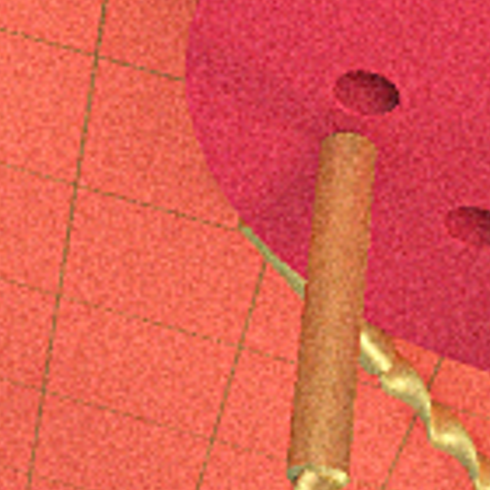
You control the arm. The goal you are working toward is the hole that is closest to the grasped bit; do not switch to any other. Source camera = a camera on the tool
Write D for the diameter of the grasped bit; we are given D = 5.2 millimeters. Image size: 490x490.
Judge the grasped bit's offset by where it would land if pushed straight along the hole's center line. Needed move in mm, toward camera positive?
6.7 mm

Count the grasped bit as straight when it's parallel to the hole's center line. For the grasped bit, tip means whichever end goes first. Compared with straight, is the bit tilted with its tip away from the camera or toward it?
It's tilted with its tip toward the camera.

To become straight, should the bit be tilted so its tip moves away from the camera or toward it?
It should be tilted so its tip moves away from the camera.

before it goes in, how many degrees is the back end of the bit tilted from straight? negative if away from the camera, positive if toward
-7°

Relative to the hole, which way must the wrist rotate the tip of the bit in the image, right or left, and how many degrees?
Right, 6 degrees

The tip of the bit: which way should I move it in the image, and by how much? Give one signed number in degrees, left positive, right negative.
-6°

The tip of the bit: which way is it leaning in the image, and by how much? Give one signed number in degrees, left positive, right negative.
6°

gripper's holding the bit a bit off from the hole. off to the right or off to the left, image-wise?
to the left

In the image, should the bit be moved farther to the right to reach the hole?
Yes
